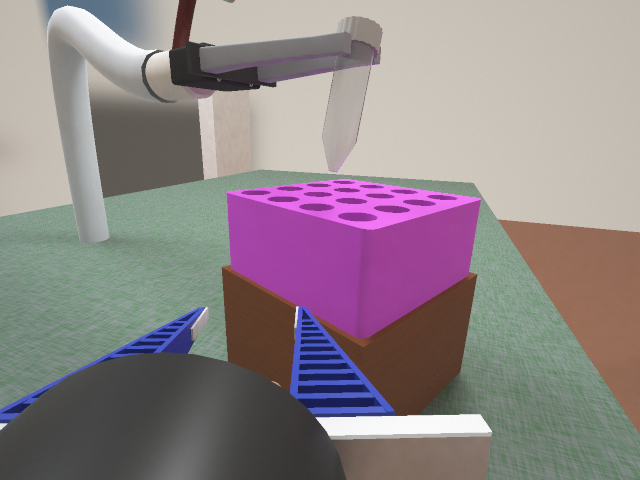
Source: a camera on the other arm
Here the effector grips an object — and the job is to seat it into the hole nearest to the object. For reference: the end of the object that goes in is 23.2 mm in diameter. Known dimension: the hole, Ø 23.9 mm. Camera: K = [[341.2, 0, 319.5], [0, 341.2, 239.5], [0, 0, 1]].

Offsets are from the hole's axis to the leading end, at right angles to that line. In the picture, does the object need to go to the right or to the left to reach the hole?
It needs to go to the left.
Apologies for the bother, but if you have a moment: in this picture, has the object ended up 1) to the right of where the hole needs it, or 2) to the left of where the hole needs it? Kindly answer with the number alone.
1
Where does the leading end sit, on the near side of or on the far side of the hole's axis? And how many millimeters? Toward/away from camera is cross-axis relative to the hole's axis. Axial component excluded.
Unclear from this view: somewhere between 4.0 mm to the near side and 10.0 mm to the far side. I'd look again from closer, or from another side.
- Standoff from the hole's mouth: 23.4 mm
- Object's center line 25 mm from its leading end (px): (340, 133)
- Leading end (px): (332, 171)
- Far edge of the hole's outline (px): (317, 203)
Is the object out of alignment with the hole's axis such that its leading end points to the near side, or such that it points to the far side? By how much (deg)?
Near side, 11 degrees
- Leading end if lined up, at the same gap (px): (317, 171)
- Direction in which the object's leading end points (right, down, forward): [-0.19, 0.98, 0.11]
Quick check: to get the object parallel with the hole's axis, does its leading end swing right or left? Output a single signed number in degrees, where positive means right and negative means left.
9
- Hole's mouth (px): (316, 206)
